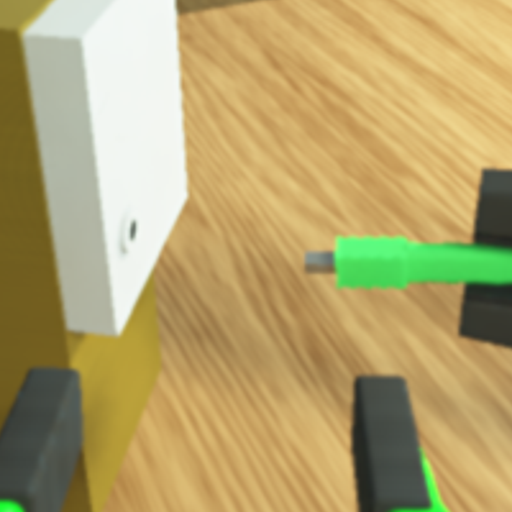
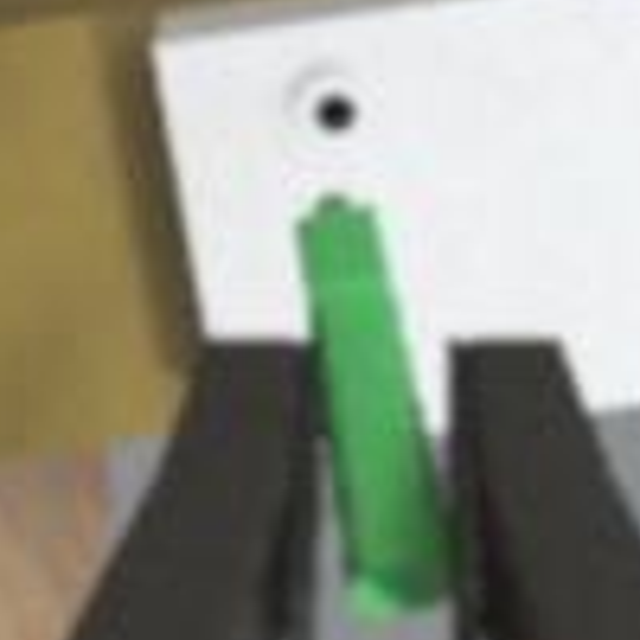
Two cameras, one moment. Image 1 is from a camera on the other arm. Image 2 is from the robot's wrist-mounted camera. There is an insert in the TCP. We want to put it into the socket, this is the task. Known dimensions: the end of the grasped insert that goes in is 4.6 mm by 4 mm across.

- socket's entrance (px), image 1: (133, 230)
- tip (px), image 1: (305, 262)
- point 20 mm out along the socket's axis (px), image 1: (235, 241)
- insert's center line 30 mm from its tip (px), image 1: (473, 263)
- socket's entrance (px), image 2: (335, 113)
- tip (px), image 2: (334, 210)
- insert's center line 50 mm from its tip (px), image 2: (397, 549)
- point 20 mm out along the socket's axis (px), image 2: (338, 190)
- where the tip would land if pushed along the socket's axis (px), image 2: (330, 74)
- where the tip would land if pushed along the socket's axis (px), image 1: (125, 243)
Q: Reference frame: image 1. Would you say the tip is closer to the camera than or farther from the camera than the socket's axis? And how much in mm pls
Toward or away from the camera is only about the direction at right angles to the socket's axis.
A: closer, 3.7 mm
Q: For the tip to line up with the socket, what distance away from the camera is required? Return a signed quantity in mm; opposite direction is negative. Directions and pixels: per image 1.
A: 3.7
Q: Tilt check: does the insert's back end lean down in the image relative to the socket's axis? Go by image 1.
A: no
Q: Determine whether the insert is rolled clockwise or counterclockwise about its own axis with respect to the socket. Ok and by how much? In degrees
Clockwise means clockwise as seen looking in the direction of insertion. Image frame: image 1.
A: Unclear from this view: probably between 15° clockwise and 22° counterclockwise. A closer look or another angle would help.
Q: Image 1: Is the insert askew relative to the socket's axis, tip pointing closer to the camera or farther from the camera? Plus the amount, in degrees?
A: closer, 2°
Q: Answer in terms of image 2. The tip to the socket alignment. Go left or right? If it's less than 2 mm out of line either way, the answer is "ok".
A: ok
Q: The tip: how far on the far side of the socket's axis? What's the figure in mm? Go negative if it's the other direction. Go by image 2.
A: -4.5
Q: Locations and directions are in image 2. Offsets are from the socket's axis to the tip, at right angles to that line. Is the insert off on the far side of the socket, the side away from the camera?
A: No
